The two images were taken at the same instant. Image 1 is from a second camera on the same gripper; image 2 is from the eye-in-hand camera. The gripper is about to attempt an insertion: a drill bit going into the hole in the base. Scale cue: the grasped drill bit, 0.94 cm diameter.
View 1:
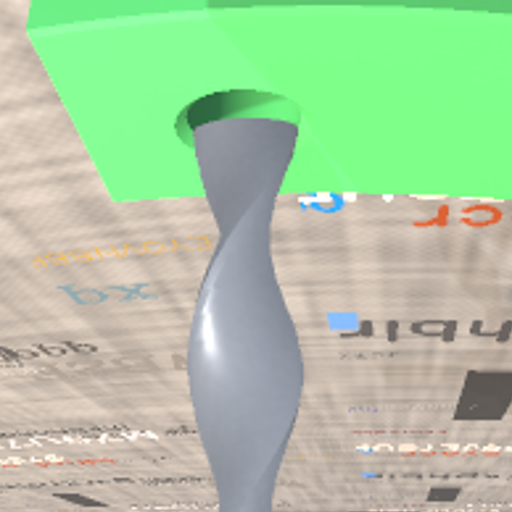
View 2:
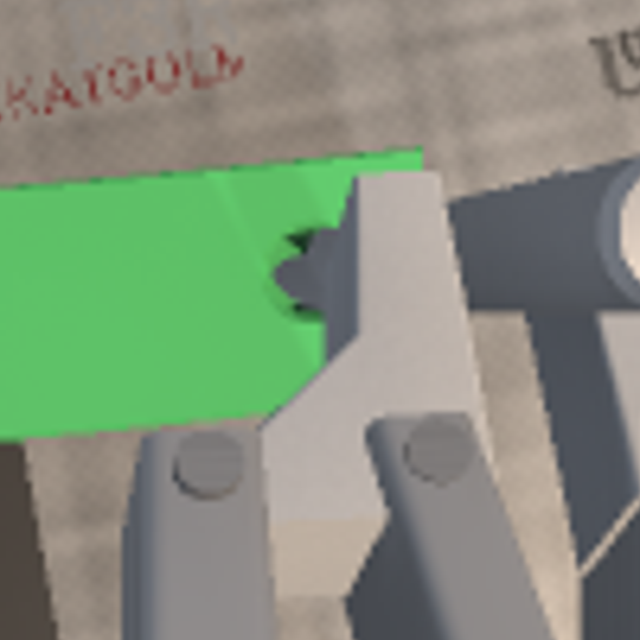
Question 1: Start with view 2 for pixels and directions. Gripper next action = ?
It's lined up and straight, so guide it straight in.
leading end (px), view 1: (245, 130)
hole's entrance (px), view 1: (243, 127)
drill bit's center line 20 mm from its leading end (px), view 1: (245, 331)
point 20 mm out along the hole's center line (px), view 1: (242, 328)
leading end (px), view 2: (310, 270)
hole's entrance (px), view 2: (311, 271)
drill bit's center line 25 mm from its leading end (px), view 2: (359, 265)
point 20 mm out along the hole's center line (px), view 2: (350, 268)
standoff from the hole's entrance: 0.2 mm
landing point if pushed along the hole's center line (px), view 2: (310, 270)
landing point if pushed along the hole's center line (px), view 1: (245, 128)
